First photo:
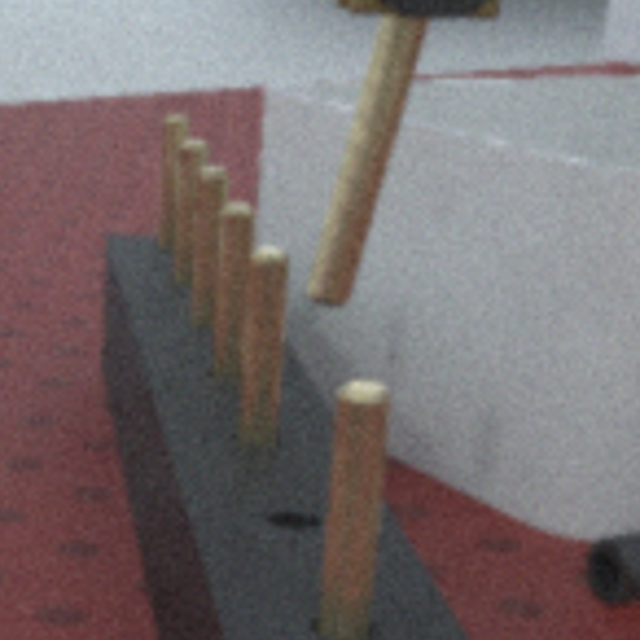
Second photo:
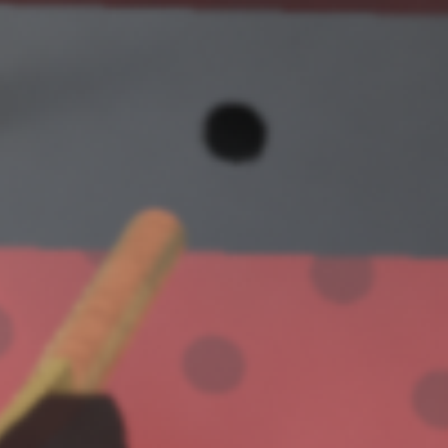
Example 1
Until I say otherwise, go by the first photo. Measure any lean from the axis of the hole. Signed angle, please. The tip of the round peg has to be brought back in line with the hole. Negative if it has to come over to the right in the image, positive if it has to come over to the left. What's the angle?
-11°
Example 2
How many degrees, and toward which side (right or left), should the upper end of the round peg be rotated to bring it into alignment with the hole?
11° to the left
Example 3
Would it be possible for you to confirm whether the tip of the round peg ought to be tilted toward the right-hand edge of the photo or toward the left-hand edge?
It ought to be tilted toward the right-hand edge.
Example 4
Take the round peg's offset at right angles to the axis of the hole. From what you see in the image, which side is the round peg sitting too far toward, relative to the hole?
The right
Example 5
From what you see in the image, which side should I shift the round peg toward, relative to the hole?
The left
